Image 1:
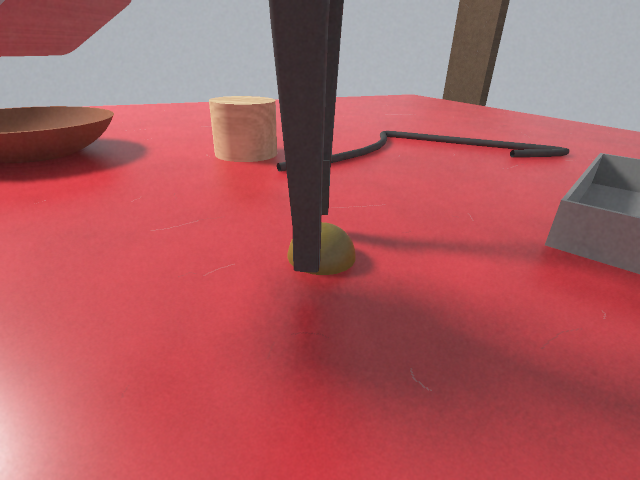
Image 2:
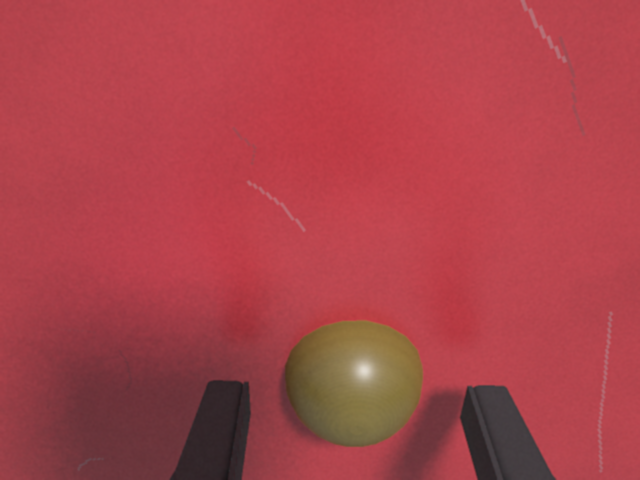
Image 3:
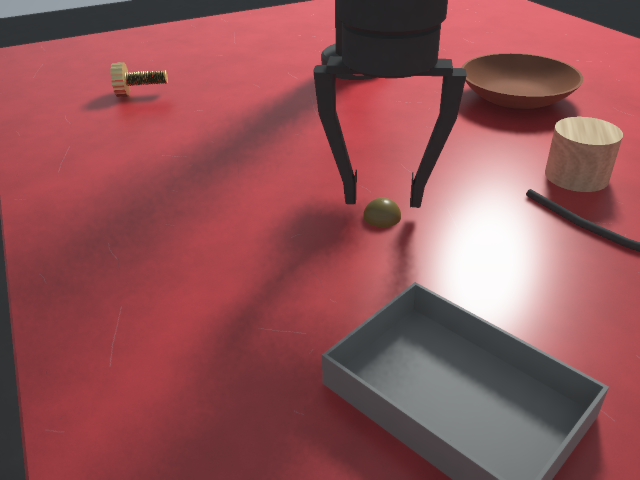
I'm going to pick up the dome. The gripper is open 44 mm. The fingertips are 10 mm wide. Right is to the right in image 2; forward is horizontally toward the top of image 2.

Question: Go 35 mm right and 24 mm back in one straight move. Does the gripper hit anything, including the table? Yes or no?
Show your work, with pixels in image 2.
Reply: Path of the gripper's tip: (356, 399) to (507, 471)
Height above the table: 11 mm to 11 mm
After 13 mm, a finger hits the dome at (303, 406).
Answer: Yes
